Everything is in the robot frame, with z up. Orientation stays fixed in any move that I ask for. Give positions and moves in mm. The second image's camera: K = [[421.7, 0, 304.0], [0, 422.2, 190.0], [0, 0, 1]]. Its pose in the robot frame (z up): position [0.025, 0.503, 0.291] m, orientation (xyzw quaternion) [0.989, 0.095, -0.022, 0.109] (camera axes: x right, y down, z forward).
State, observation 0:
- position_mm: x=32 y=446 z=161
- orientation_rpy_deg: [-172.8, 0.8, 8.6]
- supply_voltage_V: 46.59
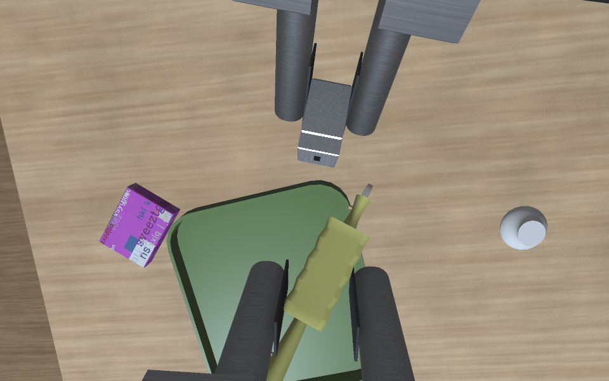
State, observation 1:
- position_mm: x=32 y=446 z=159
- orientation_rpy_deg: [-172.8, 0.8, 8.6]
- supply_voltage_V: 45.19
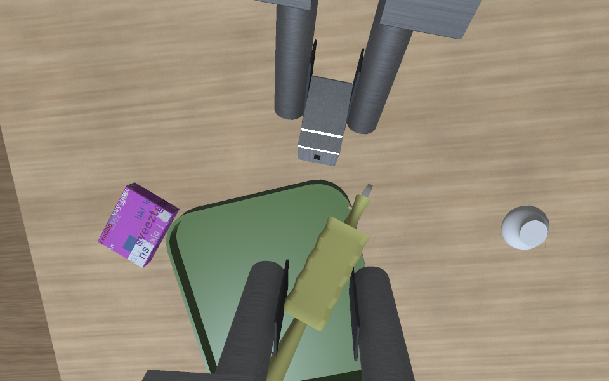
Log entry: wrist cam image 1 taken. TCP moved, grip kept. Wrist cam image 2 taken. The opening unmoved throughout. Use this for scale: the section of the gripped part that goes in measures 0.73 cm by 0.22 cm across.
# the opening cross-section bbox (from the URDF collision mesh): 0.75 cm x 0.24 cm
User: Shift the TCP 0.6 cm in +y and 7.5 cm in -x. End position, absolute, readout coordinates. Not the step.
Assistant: x=-43 y=452 z=159
